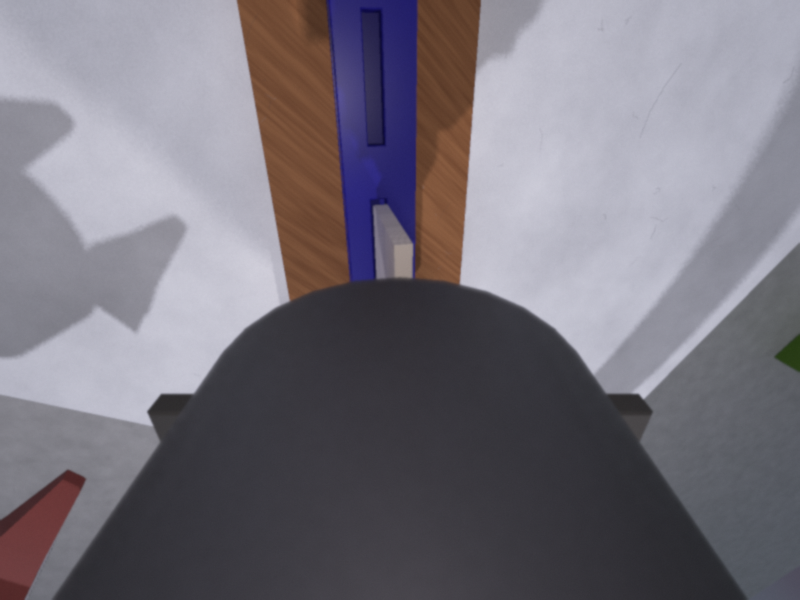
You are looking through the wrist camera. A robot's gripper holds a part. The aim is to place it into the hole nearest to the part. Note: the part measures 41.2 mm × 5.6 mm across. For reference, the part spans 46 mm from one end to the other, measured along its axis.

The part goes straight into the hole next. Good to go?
Yes. It's lined up and straight, so guide it straight in.
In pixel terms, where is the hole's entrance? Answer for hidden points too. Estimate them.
(380, 247)
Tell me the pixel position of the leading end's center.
(382, 253)
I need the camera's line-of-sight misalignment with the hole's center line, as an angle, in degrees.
22
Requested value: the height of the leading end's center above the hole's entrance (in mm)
6.8
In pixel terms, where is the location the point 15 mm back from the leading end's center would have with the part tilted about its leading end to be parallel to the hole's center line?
(387, 267)
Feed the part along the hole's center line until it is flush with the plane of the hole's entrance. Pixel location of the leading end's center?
(379, 247)
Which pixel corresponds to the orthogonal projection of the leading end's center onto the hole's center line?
(382, 253)
